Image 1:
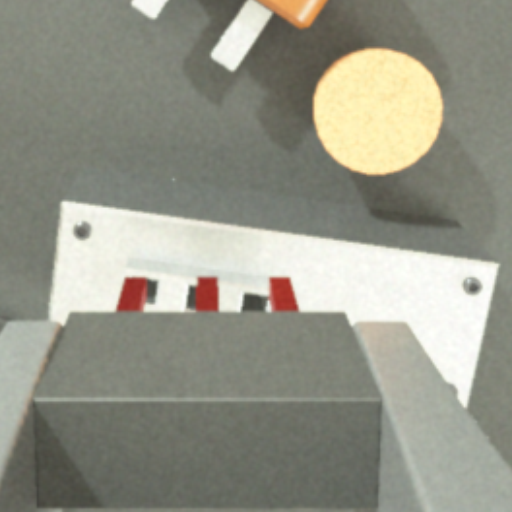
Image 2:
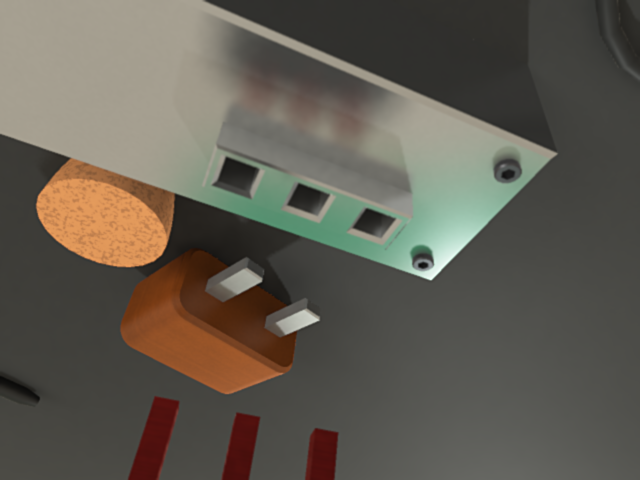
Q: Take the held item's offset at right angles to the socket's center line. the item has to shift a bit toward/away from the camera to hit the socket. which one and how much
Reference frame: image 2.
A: toward, 18 mm
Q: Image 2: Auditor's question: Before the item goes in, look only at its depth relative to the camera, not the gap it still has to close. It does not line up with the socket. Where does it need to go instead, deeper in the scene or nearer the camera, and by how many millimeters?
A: Nearer the camera, 18 mm
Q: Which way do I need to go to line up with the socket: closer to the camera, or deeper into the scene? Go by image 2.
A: Closer to the camera.
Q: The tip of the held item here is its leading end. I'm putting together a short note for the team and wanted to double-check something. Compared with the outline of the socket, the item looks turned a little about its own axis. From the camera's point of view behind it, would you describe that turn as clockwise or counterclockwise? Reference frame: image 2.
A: Counterclockwise
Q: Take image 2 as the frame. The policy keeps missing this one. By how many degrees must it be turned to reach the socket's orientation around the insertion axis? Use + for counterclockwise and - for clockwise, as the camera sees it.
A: -8°
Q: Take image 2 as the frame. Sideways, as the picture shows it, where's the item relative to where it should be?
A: Too far left
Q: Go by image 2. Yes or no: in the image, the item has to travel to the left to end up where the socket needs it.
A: No
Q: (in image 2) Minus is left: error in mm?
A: -4 mm
